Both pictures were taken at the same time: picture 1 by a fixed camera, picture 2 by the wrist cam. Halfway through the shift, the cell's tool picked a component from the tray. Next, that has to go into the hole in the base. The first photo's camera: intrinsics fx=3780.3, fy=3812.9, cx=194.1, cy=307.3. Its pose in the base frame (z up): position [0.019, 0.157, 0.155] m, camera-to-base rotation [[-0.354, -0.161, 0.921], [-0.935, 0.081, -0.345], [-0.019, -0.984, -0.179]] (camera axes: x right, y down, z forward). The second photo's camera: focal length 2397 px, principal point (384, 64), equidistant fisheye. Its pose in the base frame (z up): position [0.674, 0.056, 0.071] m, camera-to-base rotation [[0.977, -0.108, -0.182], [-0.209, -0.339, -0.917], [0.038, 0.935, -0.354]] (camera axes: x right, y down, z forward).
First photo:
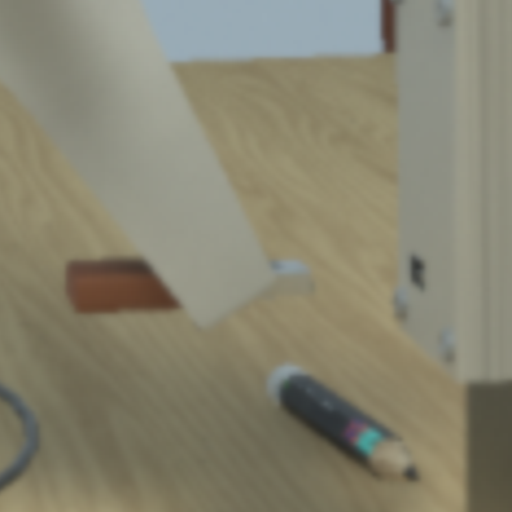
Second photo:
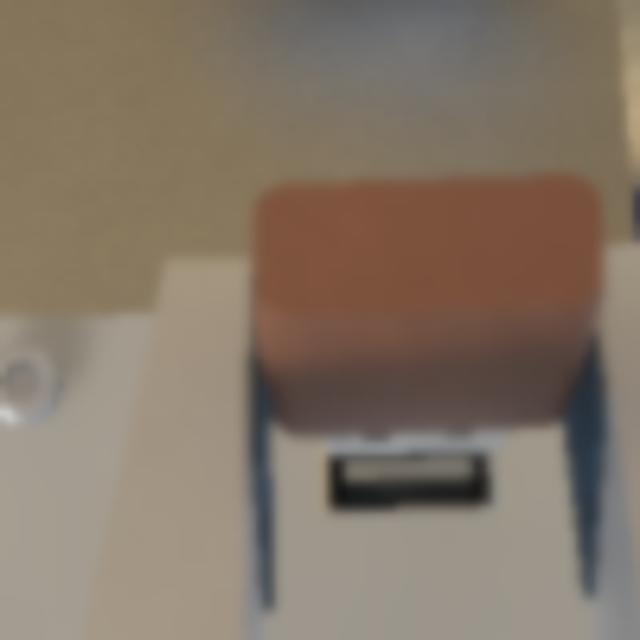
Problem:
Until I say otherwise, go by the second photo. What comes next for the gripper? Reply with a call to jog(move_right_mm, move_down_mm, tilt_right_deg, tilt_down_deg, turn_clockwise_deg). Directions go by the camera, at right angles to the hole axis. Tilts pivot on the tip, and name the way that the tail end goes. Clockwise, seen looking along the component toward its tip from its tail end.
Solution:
jog(0.0, 0.0, 0, 0, 0)
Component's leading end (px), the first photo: (306, 277)
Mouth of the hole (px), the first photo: (417, 272)
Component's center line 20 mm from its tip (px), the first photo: (197, 282)
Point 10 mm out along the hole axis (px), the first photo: (363, 275)
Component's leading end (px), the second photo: (414, 420)
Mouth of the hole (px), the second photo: (409, 478)
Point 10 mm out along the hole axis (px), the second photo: (411, 451)
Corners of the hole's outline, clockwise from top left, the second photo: (325, 449), (489, 443), (492, 506), (328, 512)
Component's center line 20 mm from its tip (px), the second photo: (420, 350)
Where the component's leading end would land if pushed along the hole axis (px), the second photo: (409, 478)
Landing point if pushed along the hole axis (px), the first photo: (417, 272)
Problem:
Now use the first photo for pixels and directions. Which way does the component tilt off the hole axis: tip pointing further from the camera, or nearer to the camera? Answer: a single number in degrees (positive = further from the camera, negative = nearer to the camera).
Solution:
0
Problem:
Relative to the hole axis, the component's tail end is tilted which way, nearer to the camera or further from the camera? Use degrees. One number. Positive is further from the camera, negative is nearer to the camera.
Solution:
0
